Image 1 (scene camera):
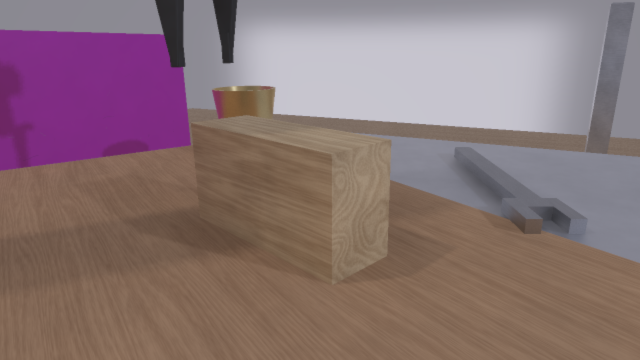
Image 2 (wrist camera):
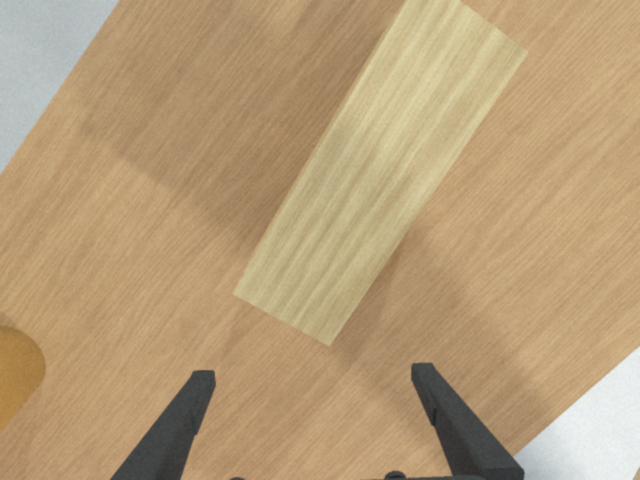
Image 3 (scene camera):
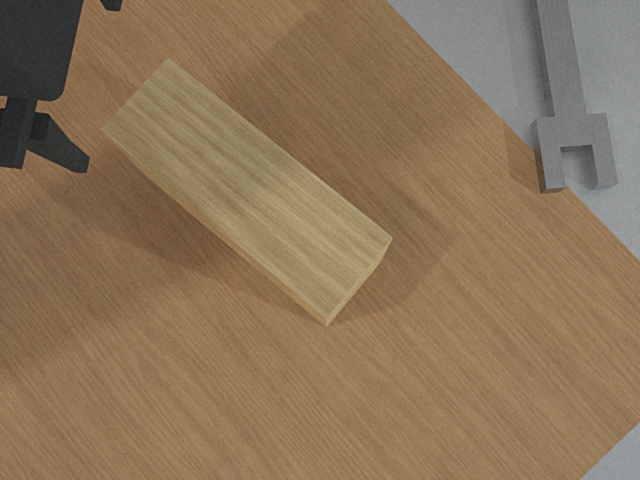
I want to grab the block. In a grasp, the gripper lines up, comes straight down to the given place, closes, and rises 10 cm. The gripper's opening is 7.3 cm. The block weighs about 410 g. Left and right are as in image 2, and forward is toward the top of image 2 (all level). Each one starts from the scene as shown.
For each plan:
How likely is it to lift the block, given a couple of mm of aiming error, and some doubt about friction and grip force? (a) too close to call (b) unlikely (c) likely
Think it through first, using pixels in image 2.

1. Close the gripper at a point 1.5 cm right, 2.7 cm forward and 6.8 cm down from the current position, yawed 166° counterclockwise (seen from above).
Open fingertips: [271, 239] and [405, 268]
Their height above the table: 5.8 cm
Way in: a finger hits the block at [254, 256].
Answer: b

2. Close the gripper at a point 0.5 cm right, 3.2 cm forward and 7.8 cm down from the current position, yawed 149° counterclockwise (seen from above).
Open fingertips: [260, 207] and [375, 271]
Their height above the table: 4.7 cm
Way in: clear.
The fingers overlap it by 3.4 cm from their tips.
Width at the pads: 5.3 cm
Once gripped, the pads press on it head-on.
Weight: about 410 g
Center of mass: [359, 173], 4.2 cm horizontally from the middle of where it's gripped
The pads can hold that.
Answer: c

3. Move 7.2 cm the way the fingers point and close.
Open fingertips: [245, 301] and [377, 297]
Their height above the table: 5.4 cm
Way in: clear.
The fingers overlap it by 2.8 cm from their tips.
They meet a corner or a slope.
That's too steep for friction to hold.
Answer: b

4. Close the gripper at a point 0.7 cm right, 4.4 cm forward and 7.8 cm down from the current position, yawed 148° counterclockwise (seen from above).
Open fingertips: [266, 185] and [380, 253]
Their height above the table: 4.7 cm
Way in: clear.
The fingers overlap it by 3.4 cm from their tips.
Width at the pads: 5.3 cm
Once gripped, the pads press on it head-on.
Weight: about 410 g
Center of mass: [359, 173], 3.1 cm horizontally from the middle of where it's gripped
The pads can hold that.
Answer: c

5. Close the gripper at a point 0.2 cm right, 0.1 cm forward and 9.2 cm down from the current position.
Open fingertips: [253, 287] and [374, 283]
Their height above the table: 3.3 cm
Way in: clear.
The fingers overlap it by 4.8 cm from their tips.
They meet a corner or a slope.
That's too steep for friction to hold.
Answer: b
